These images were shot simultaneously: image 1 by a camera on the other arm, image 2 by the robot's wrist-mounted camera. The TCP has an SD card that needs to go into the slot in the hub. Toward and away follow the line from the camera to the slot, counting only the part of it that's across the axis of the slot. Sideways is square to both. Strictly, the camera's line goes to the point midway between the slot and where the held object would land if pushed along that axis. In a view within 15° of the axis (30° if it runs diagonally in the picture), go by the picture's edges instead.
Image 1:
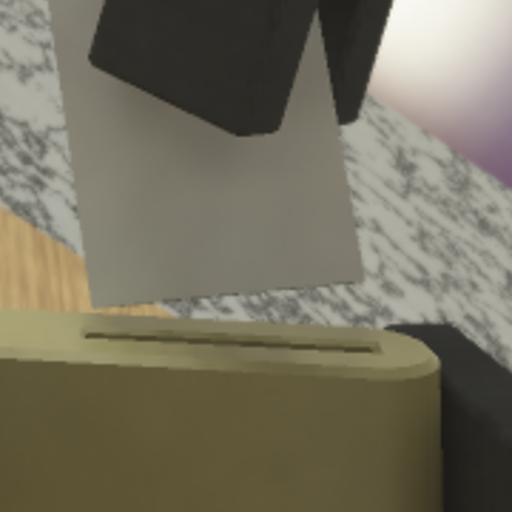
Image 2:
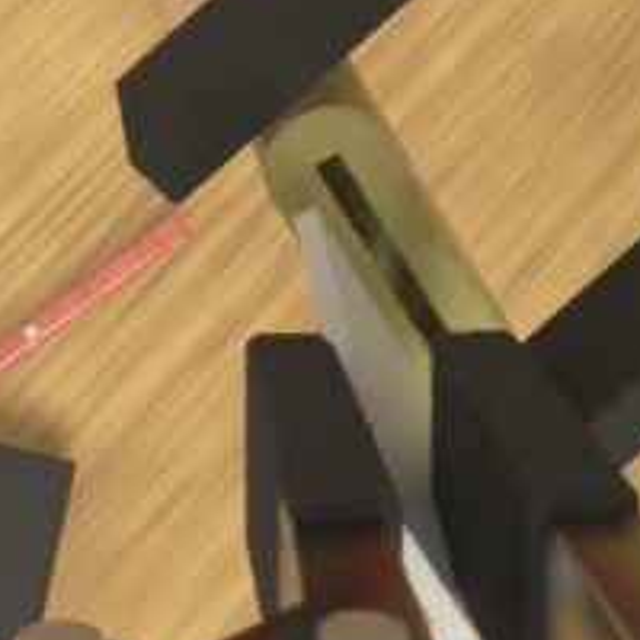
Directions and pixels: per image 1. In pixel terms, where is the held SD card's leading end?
(226, 294)

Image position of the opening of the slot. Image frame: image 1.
(228, 339)

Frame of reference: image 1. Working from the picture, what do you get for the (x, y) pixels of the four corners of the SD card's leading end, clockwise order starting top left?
(94, 305), (364, 278), (366, 282), (91, 310)

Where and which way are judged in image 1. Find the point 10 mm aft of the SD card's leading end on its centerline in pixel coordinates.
(208, 178)

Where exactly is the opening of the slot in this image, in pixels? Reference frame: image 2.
(387, 260)

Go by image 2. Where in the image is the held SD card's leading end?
(358, 297)

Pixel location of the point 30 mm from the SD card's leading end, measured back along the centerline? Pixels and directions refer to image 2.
(439, 591)

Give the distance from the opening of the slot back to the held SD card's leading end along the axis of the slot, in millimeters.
3 mm

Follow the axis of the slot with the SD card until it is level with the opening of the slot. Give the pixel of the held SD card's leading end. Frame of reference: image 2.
(352, 281)

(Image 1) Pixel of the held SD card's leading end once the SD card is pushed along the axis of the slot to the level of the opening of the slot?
(227, 325)

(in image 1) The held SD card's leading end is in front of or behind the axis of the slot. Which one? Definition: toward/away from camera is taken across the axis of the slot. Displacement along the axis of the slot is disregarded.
Behind

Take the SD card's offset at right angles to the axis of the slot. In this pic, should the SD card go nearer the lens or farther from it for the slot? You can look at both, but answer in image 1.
Nearer

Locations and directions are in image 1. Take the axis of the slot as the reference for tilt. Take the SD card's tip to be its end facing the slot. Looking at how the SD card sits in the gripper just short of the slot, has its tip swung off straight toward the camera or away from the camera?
Its tip has swung 5° toward the camera.

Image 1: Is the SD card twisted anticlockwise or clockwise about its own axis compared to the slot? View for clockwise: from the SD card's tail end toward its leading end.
Clockwise

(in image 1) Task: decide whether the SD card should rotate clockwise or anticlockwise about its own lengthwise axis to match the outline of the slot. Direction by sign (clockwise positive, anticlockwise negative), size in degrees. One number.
-2

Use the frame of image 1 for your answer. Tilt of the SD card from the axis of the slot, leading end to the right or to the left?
Right

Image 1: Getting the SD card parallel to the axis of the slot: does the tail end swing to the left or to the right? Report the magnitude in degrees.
Right, 9°

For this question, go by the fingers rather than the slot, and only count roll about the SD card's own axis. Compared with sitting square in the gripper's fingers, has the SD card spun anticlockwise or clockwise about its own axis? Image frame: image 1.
Anticlockwise

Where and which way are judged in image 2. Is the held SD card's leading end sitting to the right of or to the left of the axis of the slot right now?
Left

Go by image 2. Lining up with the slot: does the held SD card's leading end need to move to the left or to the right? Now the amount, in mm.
Right, 4 mm
